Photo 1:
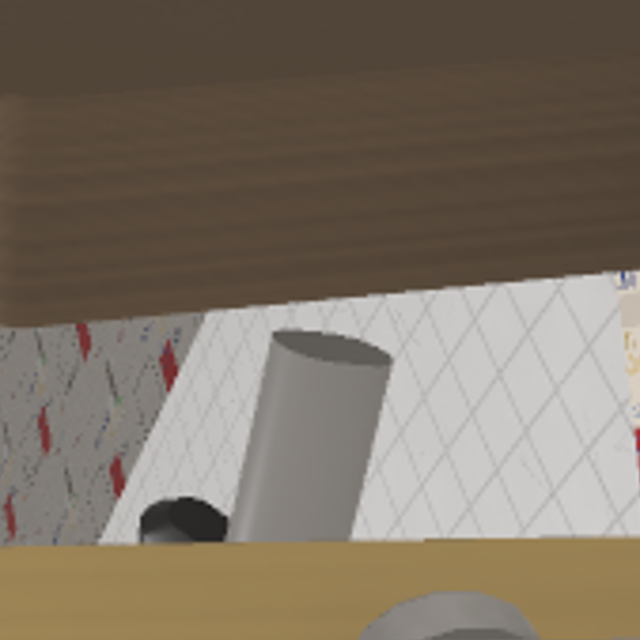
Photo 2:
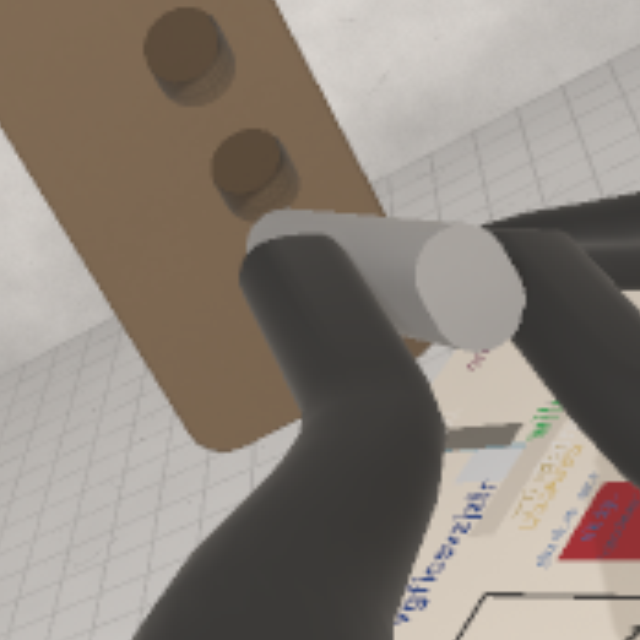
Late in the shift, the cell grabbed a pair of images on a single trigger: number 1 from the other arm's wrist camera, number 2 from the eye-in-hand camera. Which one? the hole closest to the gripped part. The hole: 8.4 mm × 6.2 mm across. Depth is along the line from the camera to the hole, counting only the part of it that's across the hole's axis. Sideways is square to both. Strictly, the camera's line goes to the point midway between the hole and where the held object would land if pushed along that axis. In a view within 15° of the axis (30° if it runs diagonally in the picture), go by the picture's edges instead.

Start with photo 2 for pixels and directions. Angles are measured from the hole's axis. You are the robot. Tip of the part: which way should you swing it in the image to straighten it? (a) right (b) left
a
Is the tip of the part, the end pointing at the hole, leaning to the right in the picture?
No
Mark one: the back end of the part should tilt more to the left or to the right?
left
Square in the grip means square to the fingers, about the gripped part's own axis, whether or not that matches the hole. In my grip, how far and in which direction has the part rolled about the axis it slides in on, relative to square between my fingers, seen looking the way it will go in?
31.2° counterclockwise
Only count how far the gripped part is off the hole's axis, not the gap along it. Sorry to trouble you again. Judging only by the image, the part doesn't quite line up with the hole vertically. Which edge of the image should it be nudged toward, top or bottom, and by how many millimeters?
Top, 3 mm
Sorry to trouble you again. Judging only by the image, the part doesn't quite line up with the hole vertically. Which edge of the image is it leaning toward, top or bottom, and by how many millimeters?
Bottom, 3 mm
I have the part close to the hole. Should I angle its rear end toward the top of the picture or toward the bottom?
Bottom
